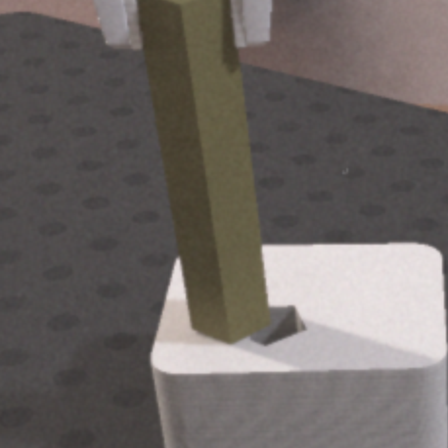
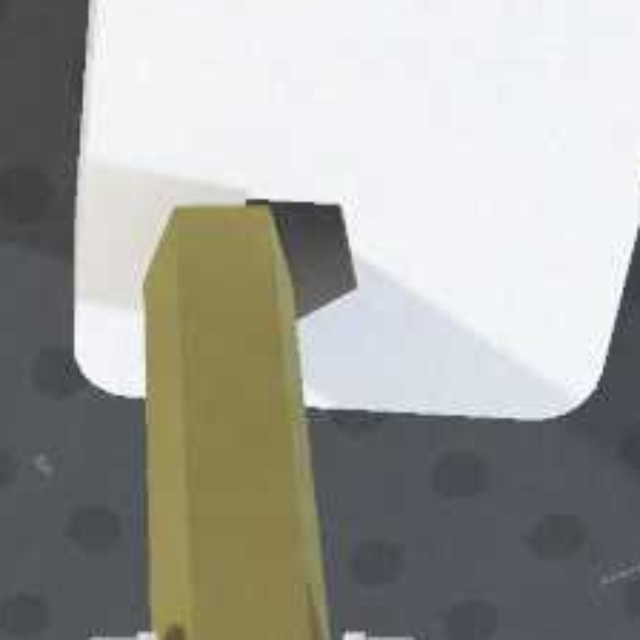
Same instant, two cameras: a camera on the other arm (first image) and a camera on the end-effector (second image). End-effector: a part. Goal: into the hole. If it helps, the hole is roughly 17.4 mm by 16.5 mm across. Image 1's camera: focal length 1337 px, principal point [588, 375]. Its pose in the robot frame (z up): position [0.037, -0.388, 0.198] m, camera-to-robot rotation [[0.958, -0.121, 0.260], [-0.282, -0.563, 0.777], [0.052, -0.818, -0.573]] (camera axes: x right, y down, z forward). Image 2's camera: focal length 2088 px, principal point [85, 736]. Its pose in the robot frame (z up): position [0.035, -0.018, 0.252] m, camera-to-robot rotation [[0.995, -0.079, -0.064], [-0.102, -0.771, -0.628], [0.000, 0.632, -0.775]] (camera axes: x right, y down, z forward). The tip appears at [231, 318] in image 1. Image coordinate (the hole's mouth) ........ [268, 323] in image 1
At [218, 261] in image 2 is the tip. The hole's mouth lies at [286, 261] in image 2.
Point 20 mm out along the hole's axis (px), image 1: [260, 245]
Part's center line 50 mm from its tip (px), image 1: [203, 126]
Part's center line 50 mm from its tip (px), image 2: [238, 553]
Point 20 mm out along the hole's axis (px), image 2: [300, 345]
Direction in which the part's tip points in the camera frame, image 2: [0.01, -0.73, 0.68]
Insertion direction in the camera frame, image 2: [0.00, -0.63, 0.78]
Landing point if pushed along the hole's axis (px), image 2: [218, 255]
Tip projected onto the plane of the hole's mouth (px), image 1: [232, 323]

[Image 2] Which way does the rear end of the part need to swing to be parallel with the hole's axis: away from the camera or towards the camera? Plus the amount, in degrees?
Towards, 7.7°

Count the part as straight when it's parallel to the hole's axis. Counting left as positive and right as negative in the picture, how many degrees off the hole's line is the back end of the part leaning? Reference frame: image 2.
1.7°

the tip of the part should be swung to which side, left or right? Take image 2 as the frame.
left

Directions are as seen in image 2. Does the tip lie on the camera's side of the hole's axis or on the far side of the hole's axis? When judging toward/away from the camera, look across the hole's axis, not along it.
Camera's side

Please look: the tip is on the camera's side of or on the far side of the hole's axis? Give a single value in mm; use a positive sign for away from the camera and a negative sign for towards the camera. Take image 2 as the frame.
-2.1

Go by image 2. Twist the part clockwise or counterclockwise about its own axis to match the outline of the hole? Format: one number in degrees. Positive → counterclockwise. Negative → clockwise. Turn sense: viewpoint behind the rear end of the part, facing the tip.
-3.8

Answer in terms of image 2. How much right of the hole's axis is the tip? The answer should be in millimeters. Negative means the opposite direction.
-7.6

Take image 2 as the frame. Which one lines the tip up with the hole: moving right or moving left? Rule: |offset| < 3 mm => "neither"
Right

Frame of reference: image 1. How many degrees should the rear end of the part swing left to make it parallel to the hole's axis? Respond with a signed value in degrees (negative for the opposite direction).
-0.9
